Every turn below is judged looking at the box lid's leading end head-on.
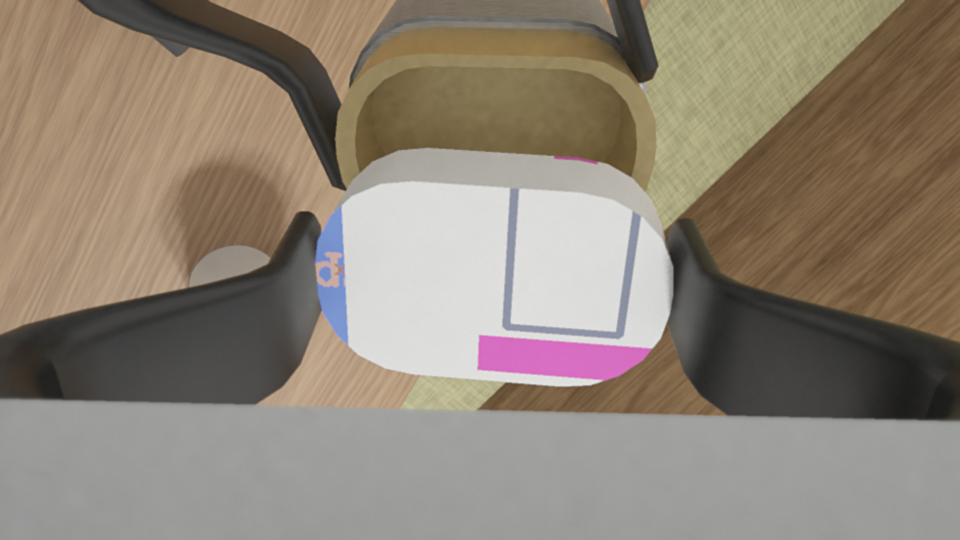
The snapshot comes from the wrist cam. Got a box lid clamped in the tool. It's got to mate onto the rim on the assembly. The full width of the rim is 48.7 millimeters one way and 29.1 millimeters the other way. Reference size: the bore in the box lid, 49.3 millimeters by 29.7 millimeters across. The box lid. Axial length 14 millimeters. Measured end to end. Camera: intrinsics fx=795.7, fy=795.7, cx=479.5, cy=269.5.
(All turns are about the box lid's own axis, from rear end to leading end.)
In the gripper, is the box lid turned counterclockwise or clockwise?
counterclockwise
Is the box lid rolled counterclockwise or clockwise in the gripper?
counterclockwise
